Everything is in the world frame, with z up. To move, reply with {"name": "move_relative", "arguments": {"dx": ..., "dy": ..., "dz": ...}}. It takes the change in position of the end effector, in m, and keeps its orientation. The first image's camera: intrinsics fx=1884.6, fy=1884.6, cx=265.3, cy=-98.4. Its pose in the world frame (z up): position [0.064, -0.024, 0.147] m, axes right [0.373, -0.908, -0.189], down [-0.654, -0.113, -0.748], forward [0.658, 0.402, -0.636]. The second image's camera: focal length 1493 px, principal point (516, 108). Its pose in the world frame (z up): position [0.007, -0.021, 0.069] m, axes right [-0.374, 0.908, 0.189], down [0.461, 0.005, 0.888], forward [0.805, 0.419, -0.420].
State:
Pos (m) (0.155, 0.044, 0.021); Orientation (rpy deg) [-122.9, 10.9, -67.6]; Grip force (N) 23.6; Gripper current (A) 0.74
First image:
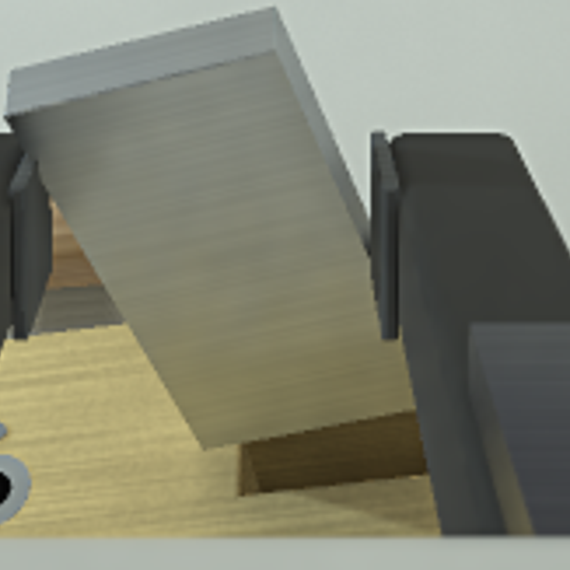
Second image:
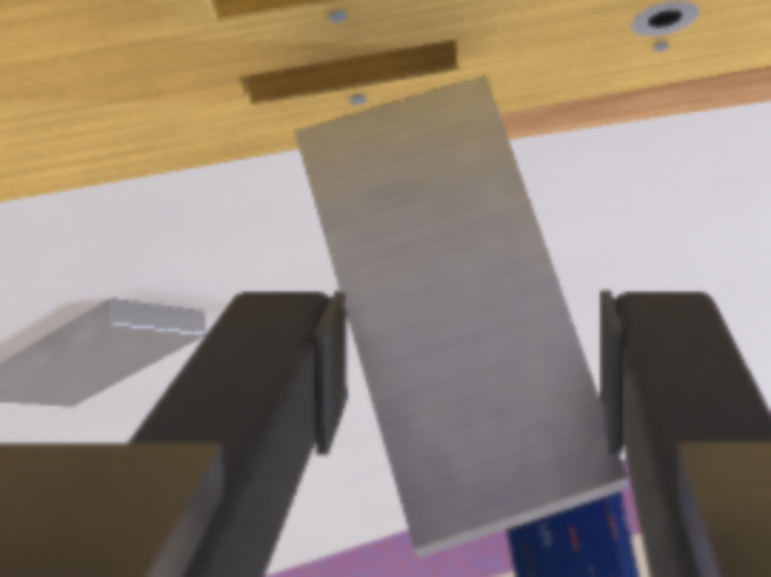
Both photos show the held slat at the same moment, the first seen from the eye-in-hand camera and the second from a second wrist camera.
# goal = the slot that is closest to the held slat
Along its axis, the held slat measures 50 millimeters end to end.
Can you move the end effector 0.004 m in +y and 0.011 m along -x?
{"name": "move_relative", "arguments": {"dx": -0.011, "dy": 0.004, "dz": 0.000}}
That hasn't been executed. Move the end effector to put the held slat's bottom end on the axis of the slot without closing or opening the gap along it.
{"name": "move_relative", "arguments": {"dx": 0.000, "dy": -0.004, "dz": 0.000}}
